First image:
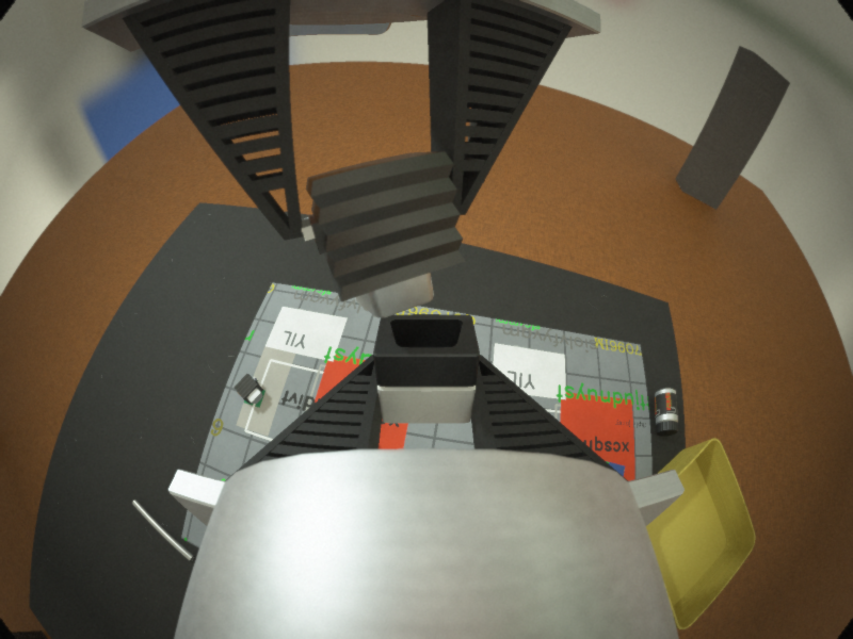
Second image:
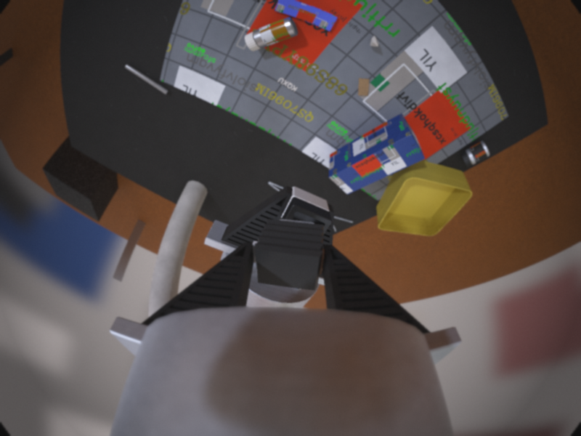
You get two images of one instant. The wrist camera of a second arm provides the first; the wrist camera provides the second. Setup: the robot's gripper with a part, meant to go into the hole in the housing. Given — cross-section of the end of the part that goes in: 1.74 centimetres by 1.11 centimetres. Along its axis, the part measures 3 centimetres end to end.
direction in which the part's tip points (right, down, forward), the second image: [0.15, -0.47, 0.87]
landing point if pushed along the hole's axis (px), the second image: (296, 220)
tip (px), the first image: (399, 299)
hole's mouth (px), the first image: (426, 332)

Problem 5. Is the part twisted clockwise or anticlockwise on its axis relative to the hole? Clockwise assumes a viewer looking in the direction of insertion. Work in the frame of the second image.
anticlockwise

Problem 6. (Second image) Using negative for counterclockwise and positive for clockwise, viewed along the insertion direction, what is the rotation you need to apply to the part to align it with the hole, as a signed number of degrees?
+23°
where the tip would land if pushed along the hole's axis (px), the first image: (400, 331)
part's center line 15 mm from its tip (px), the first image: (384, 235)
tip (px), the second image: (296, 230)
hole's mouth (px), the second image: (306, 225)
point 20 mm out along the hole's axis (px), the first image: (426, 251)
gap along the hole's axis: 8 mm
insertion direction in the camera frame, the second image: [0.01, -0.53, 0.85]
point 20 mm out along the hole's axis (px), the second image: (308, 250)

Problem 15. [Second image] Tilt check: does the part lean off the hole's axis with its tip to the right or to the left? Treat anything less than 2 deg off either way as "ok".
right

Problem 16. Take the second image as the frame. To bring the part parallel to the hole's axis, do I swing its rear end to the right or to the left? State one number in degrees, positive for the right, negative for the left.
8

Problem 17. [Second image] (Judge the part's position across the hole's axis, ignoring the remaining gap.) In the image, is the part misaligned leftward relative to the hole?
Yes

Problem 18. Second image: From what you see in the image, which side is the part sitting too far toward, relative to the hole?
The left

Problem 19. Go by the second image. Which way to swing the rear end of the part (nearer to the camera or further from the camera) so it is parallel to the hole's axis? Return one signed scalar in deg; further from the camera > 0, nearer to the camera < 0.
4

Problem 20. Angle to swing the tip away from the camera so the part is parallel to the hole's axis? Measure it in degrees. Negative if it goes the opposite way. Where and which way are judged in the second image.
-4

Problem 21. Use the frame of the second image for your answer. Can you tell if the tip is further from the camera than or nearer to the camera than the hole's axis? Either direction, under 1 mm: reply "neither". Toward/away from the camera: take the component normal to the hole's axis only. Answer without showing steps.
nearer
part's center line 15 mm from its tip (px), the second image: (292, 248)

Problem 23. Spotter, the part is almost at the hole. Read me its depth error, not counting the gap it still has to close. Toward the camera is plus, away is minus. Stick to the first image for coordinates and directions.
-1 mm

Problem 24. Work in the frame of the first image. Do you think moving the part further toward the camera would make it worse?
No
